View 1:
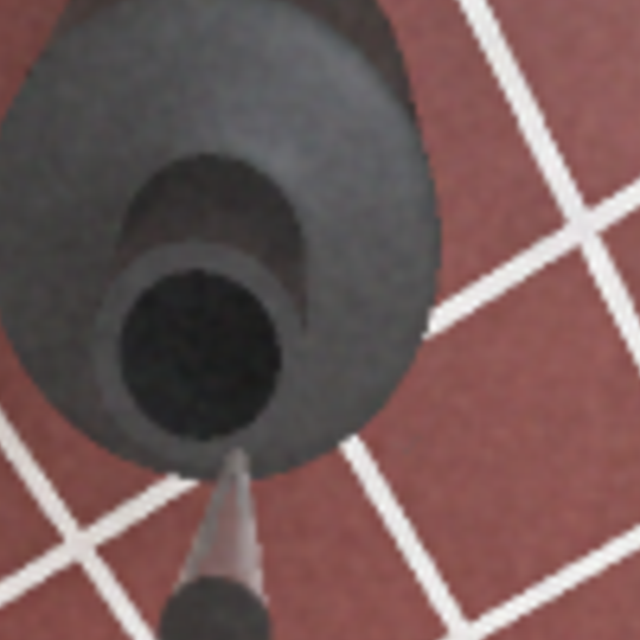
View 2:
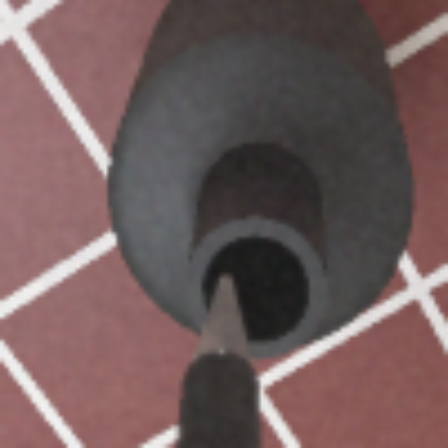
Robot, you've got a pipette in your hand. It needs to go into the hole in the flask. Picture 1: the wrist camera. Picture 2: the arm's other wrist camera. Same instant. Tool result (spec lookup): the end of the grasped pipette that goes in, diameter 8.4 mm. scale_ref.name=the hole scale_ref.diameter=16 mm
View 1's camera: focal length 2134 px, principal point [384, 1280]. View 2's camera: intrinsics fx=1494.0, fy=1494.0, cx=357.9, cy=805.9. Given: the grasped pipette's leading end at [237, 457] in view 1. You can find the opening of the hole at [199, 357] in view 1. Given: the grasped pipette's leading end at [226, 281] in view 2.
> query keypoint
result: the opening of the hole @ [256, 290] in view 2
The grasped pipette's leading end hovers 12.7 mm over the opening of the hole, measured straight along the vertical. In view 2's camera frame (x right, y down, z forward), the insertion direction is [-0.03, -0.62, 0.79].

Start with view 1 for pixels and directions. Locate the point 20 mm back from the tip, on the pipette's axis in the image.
[227, 535]
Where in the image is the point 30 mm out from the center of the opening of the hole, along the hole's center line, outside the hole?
[188, 451]
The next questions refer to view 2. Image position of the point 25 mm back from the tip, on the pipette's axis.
[223, 342]
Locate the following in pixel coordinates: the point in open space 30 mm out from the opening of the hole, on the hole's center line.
[251, 368]
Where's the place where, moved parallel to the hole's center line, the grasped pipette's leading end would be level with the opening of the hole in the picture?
[229, 251]
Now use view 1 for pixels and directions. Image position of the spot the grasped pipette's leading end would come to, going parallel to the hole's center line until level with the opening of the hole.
[239, 417]
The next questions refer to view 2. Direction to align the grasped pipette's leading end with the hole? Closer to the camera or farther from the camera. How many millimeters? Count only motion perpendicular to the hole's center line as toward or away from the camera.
5 mm farther
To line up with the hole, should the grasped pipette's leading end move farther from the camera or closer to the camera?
farther
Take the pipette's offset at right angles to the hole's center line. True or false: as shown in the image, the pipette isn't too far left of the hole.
False
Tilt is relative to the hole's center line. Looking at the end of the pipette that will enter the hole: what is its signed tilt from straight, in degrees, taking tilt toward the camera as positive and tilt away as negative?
-2°
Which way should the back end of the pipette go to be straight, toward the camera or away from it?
Away from the camera, by 2°.
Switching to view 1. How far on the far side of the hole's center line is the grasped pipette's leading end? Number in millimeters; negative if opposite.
5
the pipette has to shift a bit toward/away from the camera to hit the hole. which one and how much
toward, 5 mm
